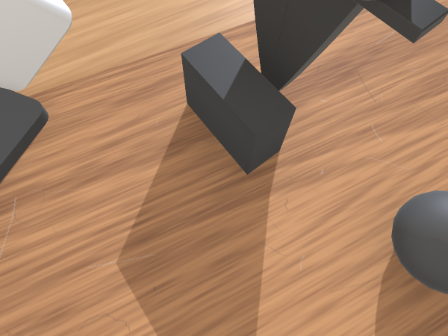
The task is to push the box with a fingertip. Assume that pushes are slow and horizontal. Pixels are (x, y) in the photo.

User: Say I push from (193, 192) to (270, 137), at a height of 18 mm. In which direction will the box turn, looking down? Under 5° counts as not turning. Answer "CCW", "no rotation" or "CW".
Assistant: CCW
